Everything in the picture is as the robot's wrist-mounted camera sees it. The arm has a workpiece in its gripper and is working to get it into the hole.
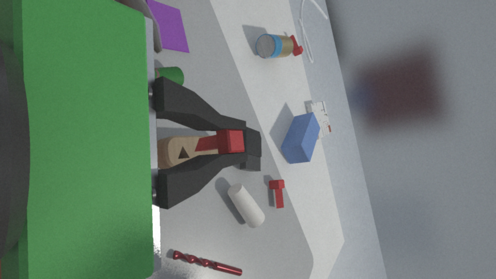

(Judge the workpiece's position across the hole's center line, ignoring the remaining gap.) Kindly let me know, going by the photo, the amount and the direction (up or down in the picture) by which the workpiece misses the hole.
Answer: Up, 2.3 mm
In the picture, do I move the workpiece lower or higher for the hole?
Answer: Move it lower in the picture.
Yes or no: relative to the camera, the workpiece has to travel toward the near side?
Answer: No
